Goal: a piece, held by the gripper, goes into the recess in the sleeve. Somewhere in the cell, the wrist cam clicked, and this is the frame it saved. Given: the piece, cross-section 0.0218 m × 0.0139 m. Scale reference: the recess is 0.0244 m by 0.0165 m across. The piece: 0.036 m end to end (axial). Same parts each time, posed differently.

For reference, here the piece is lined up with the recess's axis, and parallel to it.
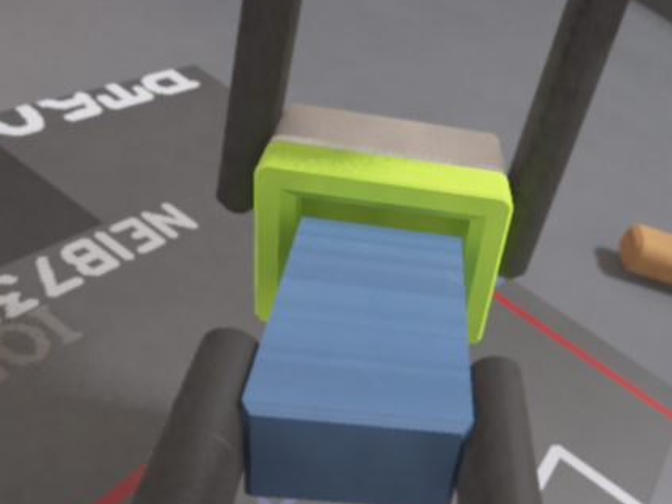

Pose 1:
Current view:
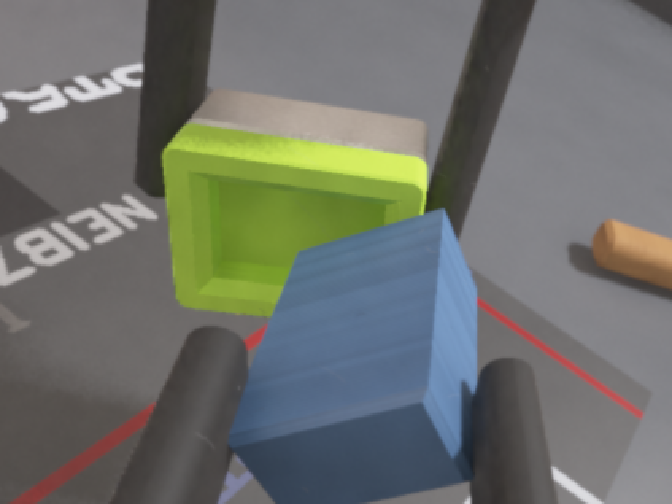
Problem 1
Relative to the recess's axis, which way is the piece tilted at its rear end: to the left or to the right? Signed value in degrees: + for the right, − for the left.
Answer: -3
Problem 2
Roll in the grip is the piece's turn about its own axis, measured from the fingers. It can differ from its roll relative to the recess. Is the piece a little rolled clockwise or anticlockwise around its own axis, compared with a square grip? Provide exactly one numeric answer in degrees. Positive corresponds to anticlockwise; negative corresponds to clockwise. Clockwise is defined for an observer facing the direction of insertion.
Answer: 29
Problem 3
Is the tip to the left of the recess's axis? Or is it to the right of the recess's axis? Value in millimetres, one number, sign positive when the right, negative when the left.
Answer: 14
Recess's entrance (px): (294, 249)
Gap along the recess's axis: 2 mm

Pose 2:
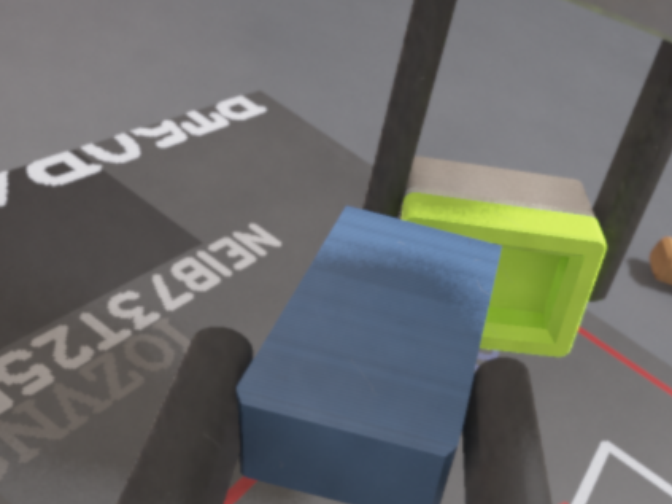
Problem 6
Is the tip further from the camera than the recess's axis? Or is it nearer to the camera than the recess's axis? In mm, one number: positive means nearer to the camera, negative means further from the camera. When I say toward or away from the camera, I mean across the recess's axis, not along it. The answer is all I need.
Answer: 17
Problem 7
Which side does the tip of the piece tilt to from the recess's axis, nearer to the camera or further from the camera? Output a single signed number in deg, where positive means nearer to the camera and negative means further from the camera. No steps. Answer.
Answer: 1
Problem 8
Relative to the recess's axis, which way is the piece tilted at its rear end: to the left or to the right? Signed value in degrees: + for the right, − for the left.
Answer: -12
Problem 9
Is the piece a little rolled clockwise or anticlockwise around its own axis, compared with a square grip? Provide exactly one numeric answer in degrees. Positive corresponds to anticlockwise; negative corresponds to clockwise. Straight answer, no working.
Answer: -1
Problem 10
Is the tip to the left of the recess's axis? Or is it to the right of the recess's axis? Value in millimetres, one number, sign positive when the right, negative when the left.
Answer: -11
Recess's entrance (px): (492, 292)
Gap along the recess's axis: 14 mm

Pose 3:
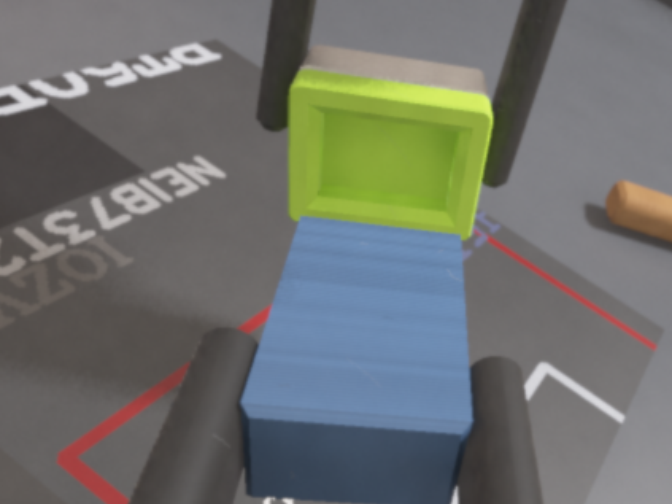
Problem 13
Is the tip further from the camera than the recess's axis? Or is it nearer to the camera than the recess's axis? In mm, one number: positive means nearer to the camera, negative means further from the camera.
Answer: 0
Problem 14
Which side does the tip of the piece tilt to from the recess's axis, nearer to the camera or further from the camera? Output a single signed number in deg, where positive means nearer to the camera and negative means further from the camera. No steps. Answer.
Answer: 0
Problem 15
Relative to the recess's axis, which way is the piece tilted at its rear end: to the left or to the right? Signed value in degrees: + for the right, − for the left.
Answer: 0
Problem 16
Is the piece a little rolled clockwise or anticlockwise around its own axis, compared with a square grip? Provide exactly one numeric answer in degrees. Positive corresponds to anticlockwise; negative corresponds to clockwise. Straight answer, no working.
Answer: 1
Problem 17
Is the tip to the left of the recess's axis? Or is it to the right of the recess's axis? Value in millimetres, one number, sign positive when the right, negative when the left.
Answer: 1
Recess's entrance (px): (386, 169)
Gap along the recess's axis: 30 mm

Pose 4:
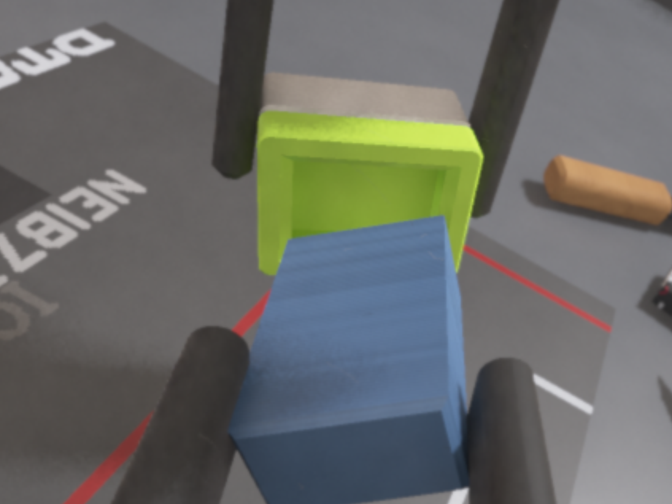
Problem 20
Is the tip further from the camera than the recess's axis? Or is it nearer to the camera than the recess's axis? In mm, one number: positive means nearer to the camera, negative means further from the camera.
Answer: 3
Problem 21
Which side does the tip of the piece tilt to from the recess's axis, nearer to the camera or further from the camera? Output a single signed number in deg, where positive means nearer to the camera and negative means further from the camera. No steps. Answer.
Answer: -6
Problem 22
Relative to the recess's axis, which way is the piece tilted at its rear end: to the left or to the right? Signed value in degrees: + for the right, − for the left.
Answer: -9
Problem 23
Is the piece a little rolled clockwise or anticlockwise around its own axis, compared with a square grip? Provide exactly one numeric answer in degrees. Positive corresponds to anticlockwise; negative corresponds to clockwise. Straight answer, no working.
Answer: 19
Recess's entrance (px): (368, 215)
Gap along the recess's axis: 16 mm

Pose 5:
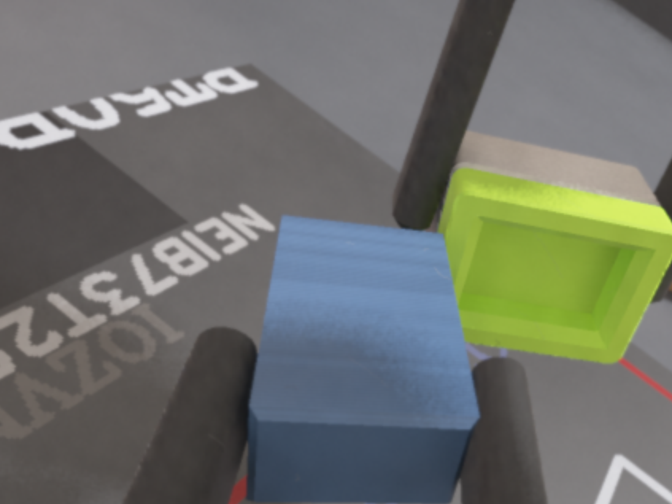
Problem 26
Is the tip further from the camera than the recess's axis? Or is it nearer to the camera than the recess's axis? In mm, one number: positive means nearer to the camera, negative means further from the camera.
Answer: 9
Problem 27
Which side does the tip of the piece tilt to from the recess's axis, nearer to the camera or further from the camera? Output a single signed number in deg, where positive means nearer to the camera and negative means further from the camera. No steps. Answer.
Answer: 1
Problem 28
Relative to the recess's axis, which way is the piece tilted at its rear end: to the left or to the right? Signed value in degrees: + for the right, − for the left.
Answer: 4
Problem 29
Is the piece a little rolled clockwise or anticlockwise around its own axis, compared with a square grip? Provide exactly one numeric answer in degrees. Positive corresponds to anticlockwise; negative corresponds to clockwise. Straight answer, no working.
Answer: -2
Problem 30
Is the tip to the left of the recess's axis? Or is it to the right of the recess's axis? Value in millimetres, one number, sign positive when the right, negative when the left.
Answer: -27
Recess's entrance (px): (546, 287)
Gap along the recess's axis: 2 mm

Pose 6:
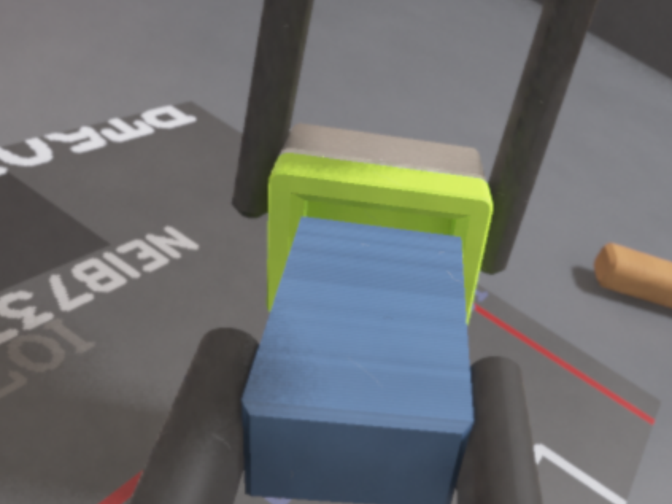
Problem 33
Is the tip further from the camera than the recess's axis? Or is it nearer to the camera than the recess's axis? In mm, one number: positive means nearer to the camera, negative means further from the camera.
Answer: 6
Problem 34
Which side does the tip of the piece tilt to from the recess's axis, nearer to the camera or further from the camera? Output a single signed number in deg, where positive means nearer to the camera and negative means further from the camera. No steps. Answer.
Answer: 4
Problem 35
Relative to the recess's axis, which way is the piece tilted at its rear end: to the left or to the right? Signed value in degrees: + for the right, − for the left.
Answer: -1
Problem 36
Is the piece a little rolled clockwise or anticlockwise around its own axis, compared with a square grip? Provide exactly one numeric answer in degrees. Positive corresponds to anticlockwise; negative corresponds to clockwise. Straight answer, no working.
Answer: 0
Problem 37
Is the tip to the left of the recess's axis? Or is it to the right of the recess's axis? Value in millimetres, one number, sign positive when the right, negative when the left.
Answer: 0
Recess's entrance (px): (376, 259)
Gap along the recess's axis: 12 mm

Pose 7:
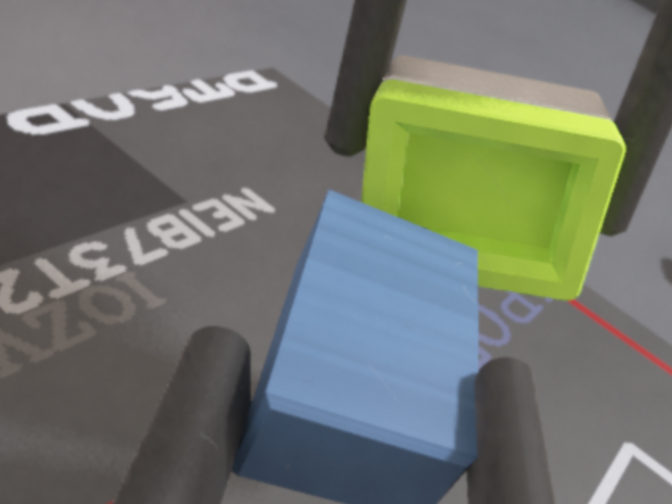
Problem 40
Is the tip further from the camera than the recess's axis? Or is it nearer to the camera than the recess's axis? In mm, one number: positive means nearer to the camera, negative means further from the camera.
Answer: -7
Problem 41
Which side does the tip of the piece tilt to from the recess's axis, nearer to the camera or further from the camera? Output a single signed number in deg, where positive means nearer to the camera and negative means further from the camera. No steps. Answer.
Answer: 8
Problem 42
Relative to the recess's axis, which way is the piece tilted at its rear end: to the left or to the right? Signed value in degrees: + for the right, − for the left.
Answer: 2
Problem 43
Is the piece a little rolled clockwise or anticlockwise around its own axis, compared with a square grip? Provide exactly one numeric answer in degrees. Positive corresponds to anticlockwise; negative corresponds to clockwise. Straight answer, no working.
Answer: -16
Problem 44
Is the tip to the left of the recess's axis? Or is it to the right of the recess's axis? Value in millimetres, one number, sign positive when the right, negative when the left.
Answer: -13
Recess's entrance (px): (483, 207)
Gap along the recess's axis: 4 mm
